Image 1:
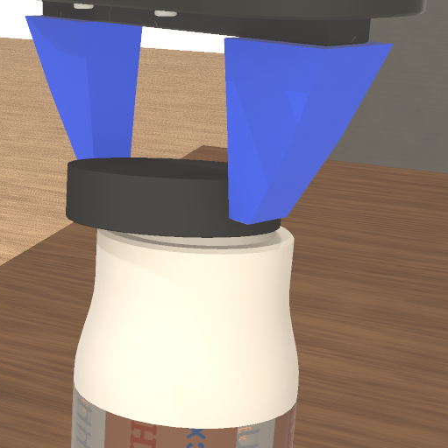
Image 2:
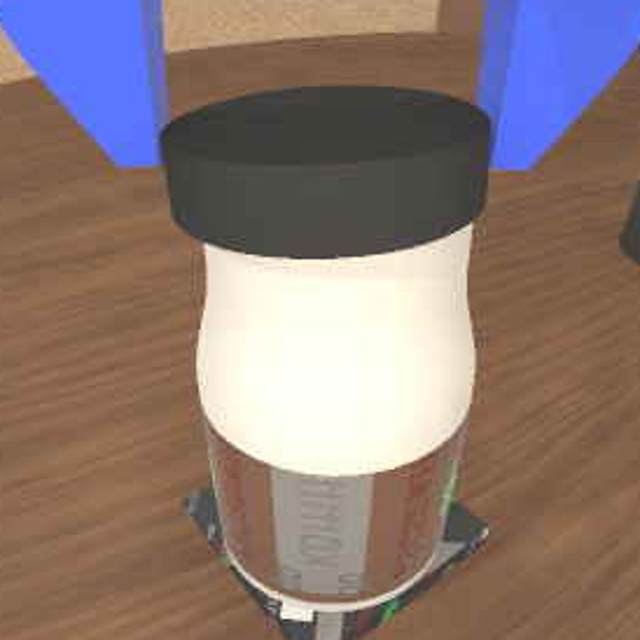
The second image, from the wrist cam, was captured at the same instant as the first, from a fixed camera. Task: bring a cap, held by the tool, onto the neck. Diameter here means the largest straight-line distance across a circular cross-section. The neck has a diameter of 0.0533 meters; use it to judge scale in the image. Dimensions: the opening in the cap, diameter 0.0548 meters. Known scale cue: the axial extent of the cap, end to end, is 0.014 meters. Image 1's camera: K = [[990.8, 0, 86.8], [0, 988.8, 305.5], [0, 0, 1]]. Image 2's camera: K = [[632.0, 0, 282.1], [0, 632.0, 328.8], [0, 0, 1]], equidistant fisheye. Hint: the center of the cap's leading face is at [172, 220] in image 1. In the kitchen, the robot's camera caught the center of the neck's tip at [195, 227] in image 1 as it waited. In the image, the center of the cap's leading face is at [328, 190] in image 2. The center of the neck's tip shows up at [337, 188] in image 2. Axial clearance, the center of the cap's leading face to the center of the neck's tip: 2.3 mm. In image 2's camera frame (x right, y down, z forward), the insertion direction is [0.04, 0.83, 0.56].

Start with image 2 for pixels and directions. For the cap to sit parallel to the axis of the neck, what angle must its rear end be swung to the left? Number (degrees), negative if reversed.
-2

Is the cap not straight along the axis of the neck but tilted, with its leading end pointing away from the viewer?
no

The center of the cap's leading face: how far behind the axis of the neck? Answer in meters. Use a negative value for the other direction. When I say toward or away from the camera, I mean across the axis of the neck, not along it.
-0.0066

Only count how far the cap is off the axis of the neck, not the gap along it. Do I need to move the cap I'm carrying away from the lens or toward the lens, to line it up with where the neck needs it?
I need to move it away from the lens.

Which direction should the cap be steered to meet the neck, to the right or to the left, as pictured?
It should be steered to the right.

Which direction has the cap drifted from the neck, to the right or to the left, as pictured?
It has drifted to the left.
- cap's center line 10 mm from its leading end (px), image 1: [174, 183]
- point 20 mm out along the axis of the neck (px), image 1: [200, 154]
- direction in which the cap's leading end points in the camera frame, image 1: [-0.04, 0.97, 0.23]
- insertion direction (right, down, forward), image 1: [-0.04, 0.96, 0.28]
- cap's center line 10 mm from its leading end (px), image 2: [325, 137]
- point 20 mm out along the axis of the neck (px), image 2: [336, 87]
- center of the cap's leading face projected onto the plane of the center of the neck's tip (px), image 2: [328, 201]
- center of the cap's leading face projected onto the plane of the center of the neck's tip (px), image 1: [171, 228]

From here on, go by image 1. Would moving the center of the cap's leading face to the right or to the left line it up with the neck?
right

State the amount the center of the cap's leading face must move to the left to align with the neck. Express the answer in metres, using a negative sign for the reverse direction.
-0.0063
